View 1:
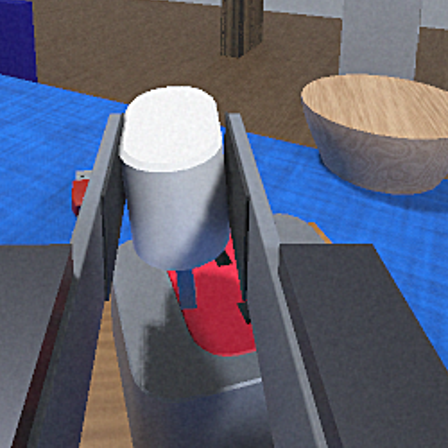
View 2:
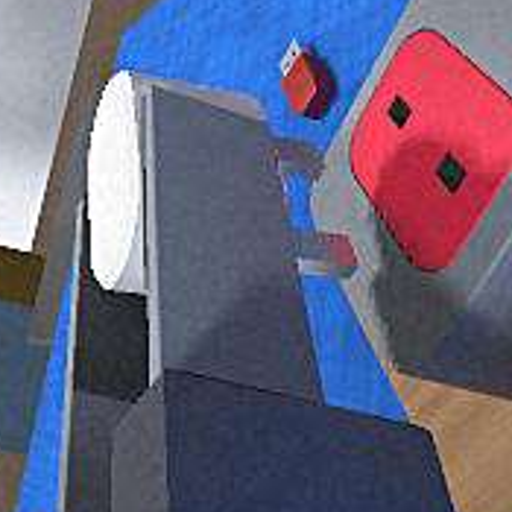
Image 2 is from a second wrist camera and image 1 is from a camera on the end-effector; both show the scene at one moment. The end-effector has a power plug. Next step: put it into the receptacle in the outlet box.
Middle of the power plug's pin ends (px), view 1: [187, 266]
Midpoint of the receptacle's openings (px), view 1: [234, 282]
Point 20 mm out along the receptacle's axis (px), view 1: [236, 223]
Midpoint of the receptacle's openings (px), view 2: [423, 140]
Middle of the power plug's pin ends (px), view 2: [334, 207]
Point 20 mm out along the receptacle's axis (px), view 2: [335, 110]
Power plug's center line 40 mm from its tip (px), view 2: [131, 174]
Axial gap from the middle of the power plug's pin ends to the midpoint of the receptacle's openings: 14 mm
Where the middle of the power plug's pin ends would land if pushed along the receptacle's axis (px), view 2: [394, 225]
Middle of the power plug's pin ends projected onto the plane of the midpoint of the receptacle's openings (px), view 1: [187, 308]
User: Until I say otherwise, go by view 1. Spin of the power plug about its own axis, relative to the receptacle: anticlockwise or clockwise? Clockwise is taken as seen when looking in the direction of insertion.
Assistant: Clockwise
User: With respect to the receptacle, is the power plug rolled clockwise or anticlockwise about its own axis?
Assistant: Clockwise
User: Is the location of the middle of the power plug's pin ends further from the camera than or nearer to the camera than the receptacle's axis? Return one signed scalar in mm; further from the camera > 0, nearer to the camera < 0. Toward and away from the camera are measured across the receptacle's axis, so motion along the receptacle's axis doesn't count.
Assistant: -11
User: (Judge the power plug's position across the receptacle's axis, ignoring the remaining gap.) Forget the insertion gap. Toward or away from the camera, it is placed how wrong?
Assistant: Too much toward the camera
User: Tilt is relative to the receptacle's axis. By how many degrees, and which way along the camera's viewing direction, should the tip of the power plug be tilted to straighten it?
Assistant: 4.1° toward the camera
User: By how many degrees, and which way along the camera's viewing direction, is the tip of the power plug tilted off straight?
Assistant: 4.1° away from the camera
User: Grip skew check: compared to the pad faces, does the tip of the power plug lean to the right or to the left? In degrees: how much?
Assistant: Right, 5.8 deg
